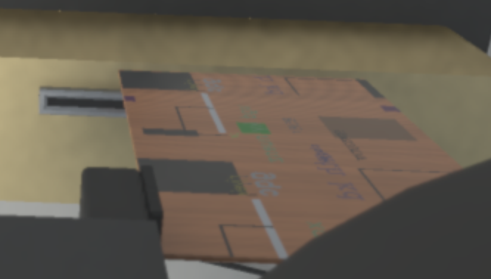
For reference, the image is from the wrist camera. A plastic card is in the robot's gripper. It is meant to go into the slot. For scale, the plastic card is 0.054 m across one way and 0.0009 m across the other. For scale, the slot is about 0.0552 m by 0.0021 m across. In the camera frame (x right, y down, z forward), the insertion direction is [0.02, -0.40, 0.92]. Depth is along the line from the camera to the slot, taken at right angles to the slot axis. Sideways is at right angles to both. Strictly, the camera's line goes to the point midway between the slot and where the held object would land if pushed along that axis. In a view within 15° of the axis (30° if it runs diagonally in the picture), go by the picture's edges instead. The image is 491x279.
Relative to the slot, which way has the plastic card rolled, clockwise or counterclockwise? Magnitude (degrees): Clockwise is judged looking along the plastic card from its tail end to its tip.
0.0 degrees

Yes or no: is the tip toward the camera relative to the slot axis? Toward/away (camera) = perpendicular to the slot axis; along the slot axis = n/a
Yes

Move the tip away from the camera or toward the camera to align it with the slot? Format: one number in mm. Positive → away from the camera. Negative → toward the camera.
0.8

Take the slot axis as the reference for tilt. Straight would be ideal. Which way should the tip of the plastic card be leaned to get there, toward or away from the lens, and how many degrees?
Toward the lens, 1.8°

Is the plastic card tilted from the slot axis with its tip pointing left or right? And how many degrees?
Left, 1.1 degrees
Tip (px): [241, 76]
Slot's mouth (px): [169, 107]
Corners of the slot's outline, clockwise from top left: [48, 98], [292, 108], [290, 116], [48, 107]
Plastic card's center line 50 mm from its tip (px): [297, 161]
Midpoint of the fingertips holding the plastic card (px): [338, 227]
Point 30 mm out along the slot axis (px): [186, 162]
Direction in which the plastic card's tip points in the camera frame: [0.02, -0.36, 0.93]
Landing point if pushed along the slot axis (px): [240, 74]
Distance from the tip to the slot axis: 17.0 mm
